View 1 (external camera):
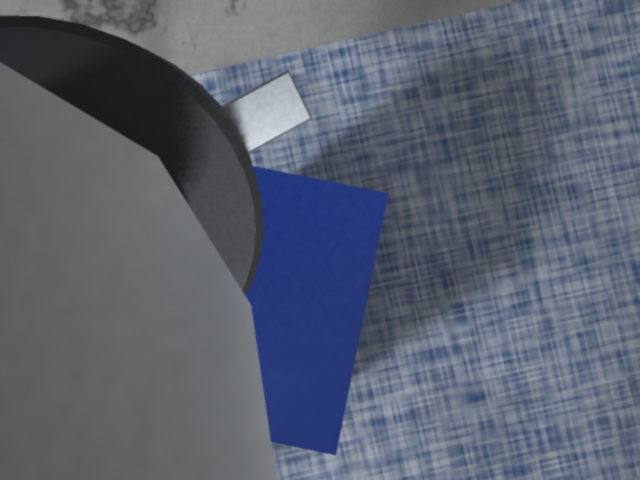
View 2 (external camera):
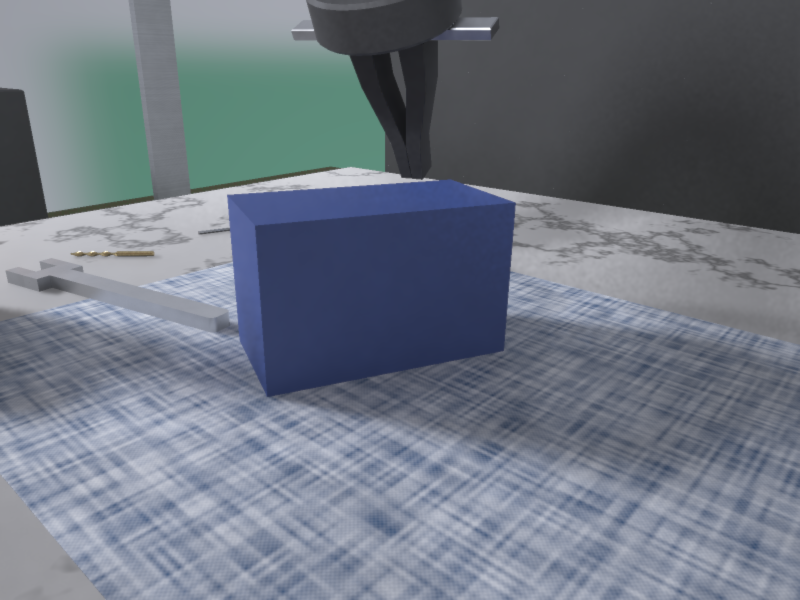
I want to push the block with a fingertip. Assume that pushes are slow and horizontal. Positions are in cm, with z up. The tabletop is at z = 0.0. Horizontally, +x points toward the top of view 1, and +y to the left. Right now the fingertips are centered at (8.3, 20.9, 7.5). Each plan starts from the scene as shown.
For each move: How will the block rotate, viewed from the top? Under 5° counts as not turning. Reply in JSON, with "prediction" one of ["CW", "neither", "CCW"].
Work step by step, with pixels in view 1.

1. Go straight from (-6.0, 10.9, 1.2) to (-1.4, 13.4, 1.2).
Center of mass: (298, 298)
Path: (361, 403) to (321, 330)
The line of the push goes through the center of mass.
The fingertip meets that side 50° from head-on, so it slides along it, and the force ends up left of the center of mass.
That turns it clockwise.
Answer: {"prediction": "CW"}

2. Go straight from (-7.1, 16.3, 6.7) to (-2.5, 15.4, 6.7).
Center of mass: (298, 298)
Path: (262, 473) to (282, 375)
Looking along the push, its line passes 0.1 cm right of the center of mass.
That leaves almost no lever to turn it.
Answer: {"prediction": "neither"}

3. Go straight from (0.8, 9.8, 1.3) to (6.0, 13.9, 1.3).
Center of mass: (298, 298)
Path: (380, 294) to (314, 211)
Looking along the push, its line passes 3.9 cm right of the center of mass.
Pushing on the right turns it counterclockwise.
Answer: {"prediction": "CCW"}

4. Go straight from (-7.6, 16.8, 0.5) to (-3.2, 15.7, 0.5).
Center of mass: (298, 298)
Path: (269, 424) to (286, 355)
The line of the push goes through the center of mass.
That leaves almost no lever to turn it.
Answer: {"prediction": "neither"}
